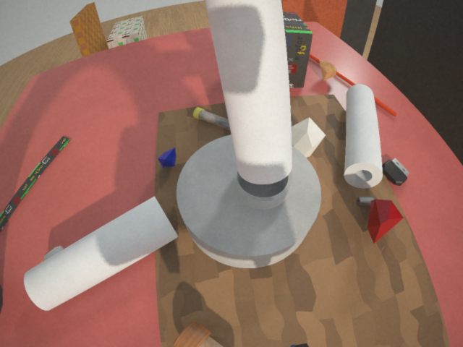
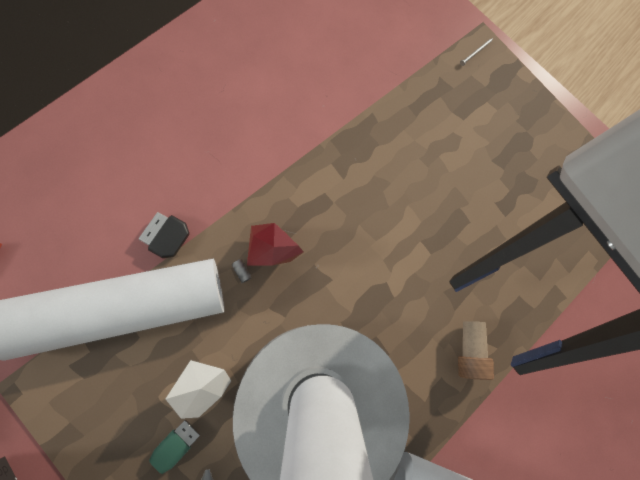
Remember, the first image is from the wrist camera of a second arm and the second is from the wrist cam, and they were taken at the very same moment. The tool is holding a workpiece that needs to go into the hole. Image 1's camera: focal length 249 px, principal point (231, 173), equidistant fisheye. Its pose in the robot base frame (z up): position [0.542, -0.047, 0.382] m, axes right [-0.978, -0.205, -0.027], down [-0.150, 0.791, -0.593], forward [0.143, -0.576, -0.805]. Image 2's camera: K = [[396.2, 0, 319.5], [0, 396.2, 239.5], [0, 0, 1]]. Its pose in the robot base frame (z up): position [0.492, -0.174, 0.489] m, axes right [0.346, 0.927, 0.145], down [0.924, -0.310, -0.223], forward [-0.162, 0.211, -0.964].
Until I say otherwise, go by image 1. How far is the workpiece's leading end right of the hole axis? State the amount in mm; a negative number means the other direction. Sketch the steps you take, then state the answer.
Leading end at (264, 165), hole at (262, 175)
Gap along the axis ≈ 12.5 mm
Pushed straight in, it lands at (263, 176)
Its miss has a component of 0.8 px right
Scale that way ≈ 1.37 px/mm
Offset = 0.8 / 1.37 = 0.6 mm
So: 0.6

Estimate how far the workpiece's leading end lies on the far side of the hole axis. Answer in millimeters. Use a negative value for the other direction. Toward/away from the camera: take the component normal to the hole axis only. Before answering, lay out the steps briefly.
Image 1: leading end at (264, 165), hole at (262, 175)
Image 2: leading end at (322, 408), hole at (318, 405)
Let g be the gap along the axis, d the offset away from image 1's camera, and s the offset to the right in image 1
s ≈ 0.6 mm
In image 1 it looks 6.6 mm out along the axis: 0.59 g + 0.81 d = 6.6
In image 2 it looks 1.0 mm across the axis (right is positive): -0.95 d + 0.3 s = 1.0
Solving: g = 12.4 mm, d = -0.9 mm
So: -0.9

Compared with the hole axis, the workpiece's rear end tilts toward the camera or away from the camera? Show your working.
Leading end at (264, 165)
50 mm back along its center line: (257, 98)
If it were straight, that would be at (271, 108)
The difference has a component of 11.1 px away from the camera
At about 1.07 px/mm, that's 11.1 / 1.07 = 10.4 mm
Its rear end leans asin(10.4 / 50) = 12° that way, so its leading end points toward the camera
So: Away

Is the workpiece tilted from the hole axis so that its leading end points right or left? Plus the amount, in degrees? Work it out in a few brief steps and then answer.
Leading end at (264, 165)
50 mm back along its center line: (257, 98)
If it were straight, that would be at (271, 108)
The difference has a component of 15.7 px left
At about 1.8 px/mm, that's 15.7 / 1.8 = 8.7 mm
Its rear end leans asin(8.7 / 50) = 10° that way, so its leading end points right
So: Right, 10 degrees
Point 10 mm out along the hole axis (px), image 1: (263, 166)
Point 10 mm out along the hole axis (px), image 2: (320, 408)
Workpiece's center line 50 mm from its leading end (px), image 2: (325, 456)
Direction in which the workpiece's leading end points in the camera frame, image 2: [-0.01, -0.02, 1.00]
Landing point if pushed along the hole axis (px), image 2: (319, 404)

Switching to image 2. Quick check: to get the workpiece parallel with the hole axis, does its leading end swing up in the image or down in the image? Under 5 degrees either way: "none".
Down

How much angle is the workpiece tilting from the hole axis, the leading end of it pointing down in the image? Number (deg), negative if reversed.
-14

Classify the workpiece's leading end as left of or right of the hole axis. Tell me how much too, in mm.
Right, 0.6 mm
